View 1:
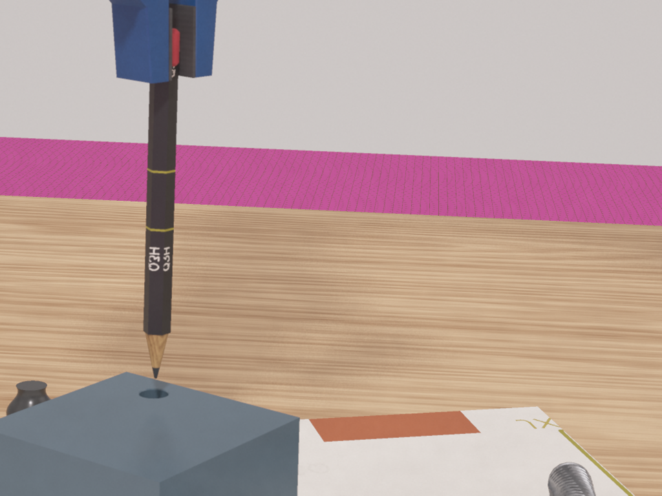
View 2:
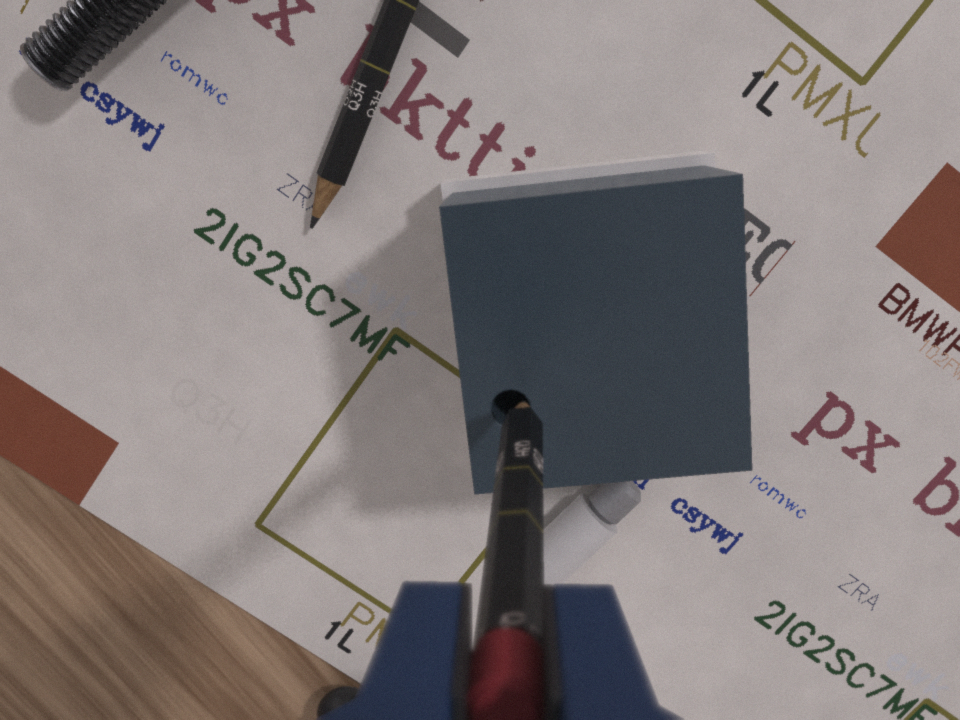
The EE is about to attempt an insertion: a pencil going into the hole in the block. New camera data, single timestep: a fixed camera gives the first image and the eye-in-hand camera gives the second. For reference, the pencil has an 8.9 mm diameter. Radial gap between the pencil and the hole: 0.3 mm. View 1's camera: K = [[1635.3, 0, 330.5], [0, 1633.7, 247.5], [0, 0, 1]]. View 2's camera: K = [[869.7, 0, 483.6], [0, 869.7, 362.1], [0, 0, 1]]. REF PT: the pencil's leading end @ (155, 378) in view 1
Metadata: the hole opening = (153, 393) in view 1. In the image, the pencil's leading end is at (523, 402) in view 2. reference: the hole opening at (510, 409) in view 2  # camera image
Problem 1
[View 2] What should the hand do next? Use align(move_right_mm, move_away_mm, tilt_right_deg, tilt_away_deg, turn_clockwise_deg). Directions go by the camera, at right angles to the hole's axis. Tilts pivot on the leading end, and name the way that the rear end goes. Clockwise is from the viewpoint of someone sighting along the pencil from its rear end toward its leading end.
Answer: align(-3.0, 3.9, 1, 0, 0)
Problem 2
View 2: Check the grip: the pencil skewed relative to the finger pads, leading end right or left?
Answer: Right
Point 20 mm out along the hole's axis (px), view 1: (154, 334)
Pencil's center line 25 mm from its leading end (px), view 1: (157, 302)
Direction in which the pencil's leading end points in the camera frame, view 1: [-0.05, 0.97, 0.22]
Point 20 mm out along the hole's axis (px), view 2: (509, 437)
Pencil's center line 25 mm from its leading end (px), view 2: (521, 440)
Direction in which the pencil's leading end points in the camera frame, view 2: [0.06, -0.26, 0.96]
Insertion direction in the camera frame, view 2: [0.04, -0.26, 0.96]
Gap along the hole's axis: 0.0068 m
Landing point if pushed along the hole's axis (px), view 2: (523, 393)
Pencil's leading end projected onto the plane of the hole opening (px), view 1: (155, 398)
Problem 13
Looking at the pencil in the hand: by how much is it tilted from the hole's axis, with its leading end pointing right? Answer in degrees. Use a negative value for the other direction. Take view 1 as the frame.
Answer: -1
